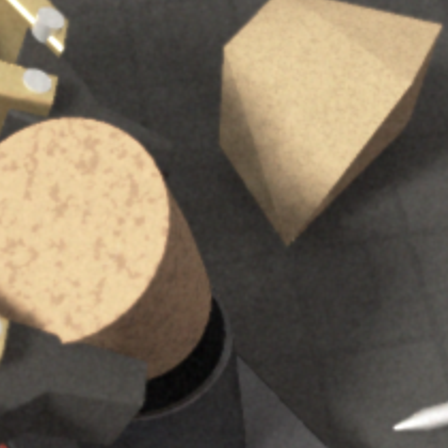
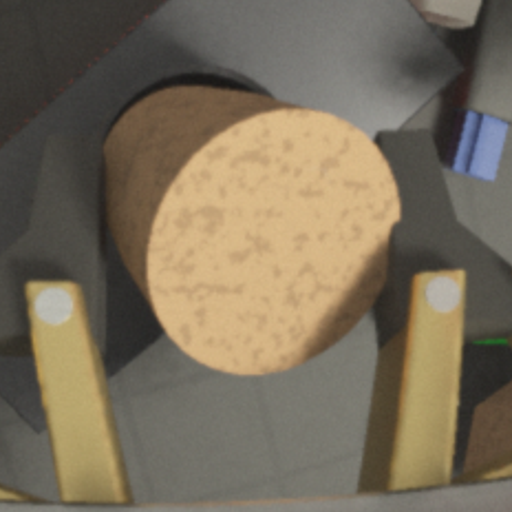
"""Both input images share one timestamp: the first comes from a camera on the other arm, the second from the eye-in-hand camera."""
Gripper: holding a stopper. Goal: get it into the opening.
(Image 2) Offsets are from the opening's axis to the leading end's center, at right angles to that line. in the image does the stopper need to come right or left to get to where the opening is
right
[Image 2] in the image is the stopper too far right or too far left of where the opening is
too far left
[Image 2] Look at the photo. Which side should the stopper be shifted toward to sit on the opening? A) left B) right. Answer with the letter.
B
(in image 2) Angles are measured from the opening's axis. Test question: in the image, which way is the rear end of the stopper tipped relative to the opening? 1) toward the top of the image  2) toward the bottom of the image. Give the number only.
2
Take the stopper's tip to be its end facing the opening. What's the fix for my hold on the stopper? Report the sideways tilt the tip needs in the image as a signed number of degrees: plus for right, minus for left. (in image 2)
19°
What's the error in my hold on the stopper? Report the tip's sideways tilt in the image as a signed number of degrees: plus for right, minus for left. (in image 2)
-19°
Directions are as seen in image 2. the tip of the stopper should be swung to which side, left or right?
right
